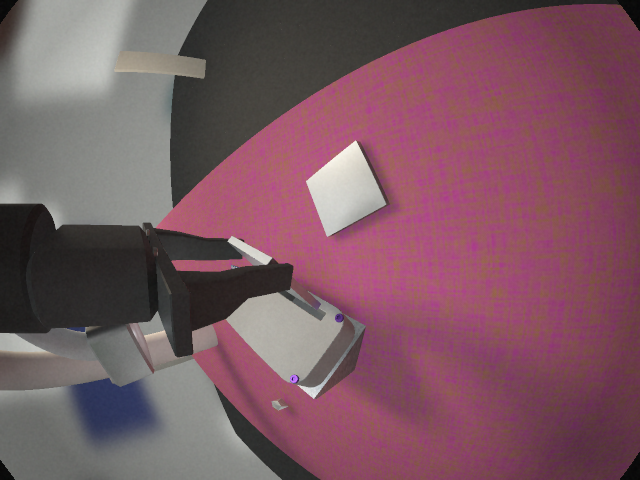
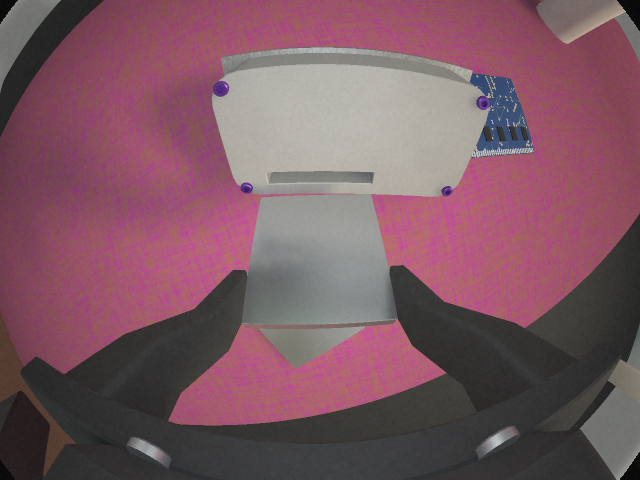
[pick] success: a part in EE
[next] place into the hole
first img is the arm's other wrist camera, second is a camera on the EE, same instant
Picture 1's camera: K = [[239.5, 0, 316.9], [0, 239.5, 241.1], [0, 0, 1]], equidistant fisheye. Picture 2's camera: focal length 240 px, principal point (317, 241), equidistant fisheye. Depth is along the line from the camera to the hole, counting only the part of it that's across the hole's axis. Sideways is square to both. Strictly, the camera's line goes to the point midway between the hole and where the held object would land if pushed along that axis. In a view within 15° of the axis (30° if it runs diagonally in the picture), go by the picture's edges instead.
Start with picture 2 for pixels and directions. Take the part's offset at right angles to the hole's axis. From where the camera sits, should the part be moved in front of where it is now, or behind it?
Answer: in front
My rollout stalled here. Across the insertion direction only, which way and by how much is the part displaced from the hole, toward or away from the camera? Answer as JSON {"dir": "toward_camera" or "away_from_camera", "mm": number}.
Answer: {"dir": "away_from_camera", "mm": 2.3}
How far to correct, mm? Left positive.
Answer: -1.6 mm
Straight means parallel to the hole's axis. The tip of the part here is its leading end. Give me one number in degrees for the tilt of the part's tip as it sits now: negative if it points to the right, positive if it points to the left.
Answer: +2°
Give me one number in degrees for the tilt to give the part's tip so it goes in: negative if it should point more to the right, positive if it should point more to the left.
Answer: -2°
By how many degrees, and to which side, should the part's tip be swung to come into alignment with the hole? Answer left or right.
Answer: 2 degrees, right
